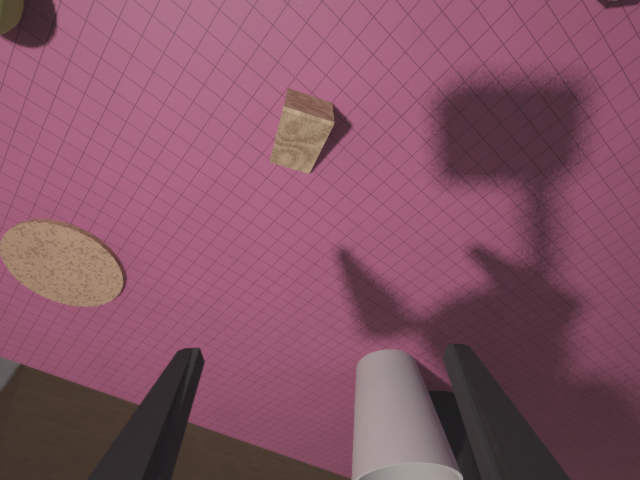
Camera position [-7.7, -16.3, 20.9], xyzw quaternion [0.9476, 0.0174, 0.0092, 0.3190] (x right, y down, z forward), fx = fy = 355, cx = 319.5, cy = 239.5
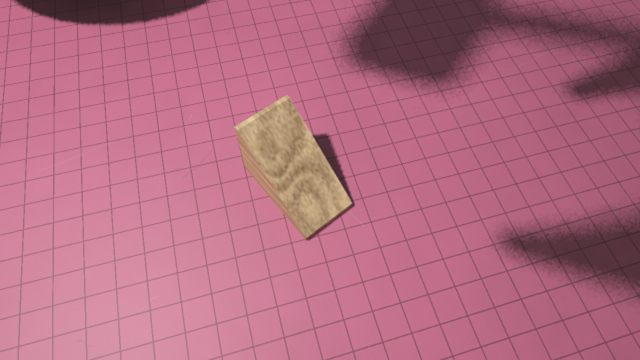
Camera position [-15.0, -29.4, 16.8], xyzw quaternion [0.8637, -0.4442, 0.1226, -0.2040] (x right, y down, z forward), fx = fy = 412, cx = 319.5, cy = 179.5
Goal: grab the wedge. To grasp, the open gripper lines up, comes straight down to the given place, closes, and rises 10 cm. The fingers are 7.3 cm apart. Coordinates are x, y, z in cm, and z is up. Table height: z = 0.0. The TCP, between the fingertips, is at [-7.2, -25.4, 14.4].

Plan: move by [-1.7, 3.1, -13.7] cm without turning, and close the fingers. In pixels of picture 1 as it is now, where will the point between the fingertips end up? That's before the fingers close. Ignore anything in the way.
[292, 107]

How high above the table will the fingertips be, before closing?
0.7 cm

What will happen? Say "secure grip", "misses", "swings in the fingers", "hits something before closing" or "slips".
secure grip

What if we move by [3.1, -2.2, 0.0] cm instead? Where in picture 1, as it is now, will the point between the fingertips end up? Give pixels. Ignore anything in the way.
[409, 391]

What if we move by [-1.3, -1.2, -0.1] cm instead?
[280, 371]
